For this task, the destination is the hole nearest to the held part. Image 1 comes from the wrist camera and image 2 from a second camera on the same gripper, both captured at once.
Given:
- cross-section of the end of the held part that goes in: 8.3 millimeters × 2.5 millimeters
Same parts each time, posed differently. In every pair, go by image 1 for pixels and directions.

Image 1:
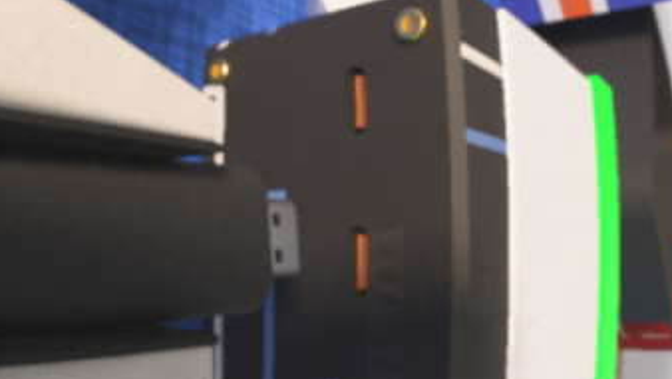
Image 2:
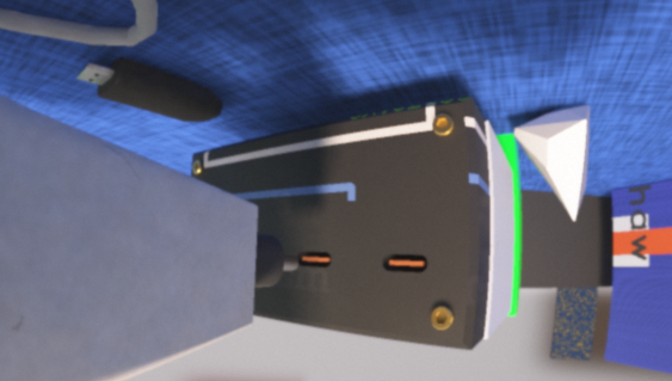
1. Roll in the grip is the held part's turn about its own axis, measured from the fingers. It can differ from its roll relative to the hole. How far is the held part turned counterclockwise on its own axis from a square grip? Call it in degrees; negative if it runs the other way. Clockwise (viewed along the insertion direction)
+5

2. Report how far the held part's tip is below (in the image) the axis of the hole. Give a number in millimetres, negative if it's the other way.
-2.9

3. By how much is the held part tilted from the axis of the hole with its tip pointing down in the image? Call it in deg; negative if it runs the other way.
-1

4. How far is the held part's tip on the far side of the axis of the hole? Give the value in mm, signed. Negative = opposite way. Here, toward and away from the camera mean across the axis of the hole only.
-1.1

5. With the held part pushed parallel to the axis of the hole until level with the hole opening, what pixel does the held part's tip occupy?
(363, 238)

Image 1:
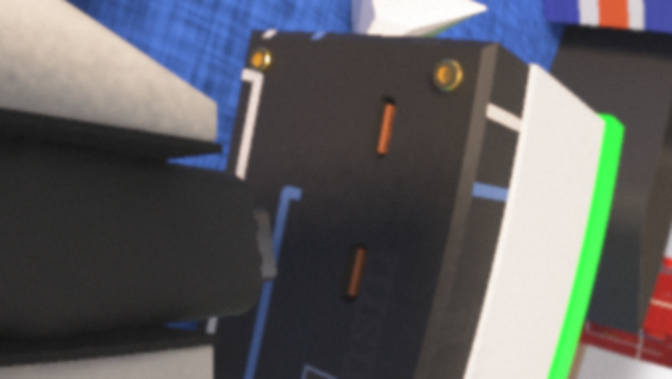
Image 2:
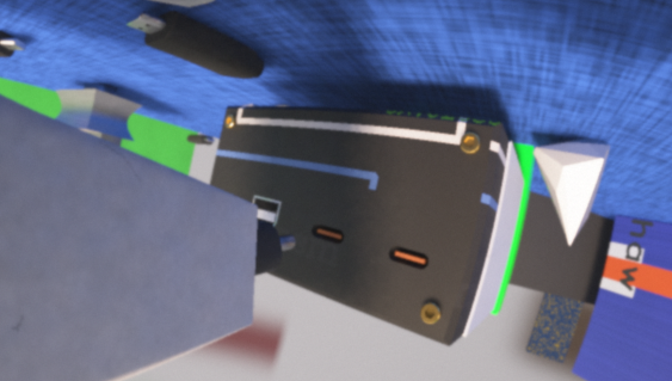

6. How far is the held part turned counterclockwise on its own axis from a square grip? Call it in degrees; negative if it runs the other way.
+10

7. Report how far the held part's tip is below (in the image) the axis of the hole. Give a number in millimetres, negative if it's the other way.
-3.6

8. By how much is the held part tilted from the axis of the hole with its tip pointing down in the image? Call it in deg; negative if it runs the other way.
0

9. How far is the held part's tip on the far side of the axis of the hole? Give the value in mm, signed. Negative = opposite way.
-3.3

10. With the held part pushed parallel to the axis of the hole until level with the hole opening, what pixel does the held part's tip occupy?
(372, 245)

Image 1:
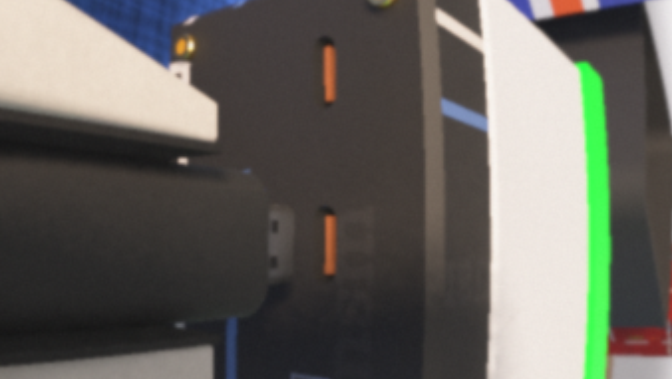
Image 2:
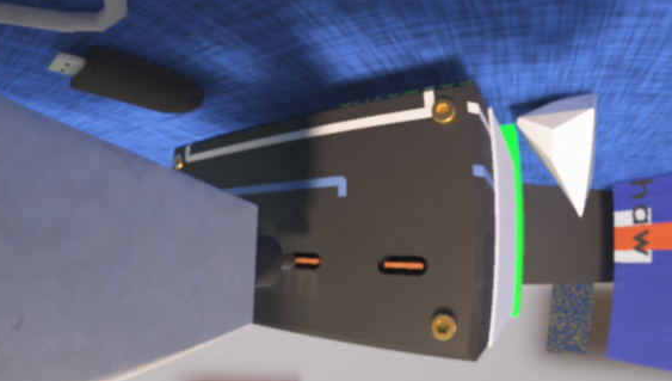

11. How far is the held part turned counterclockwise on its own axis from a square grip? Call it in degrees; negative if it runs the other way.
0

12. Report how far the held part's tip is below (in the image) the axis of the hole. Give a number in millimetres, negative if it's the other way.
0.0

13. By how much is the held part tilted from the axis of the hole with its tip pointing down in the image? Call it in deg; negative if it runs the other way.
0

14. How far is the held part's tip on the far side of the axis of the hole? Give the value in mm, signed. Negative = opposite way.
0.0

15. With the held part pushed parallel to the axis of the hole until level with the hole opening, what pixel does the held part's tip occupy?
(324, 244)

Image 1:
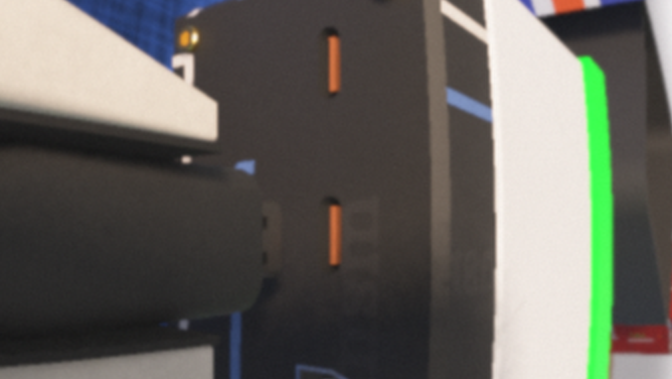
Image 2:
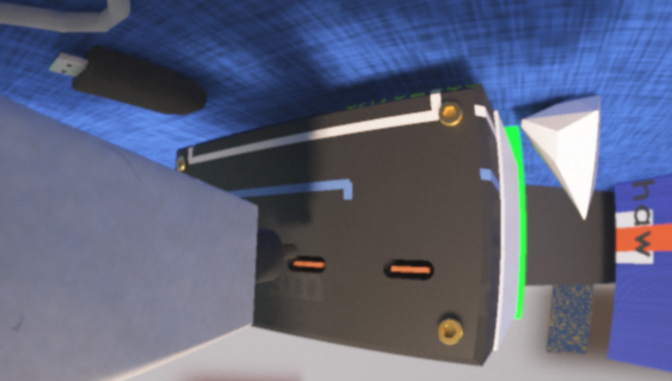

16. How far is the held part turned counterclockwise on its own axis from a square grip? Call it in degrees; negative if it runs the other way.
0

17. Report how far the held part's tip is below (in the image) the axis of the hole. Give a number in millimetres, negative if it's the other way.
+0.7

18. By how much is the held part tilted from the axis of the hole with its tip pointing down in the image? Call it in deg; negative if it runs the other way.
-1

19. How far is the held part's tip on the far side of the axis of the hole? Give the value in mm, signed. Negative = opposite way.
+2.4

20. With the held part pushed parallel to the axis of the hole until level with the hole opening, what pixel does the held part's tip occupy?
(312, 240)
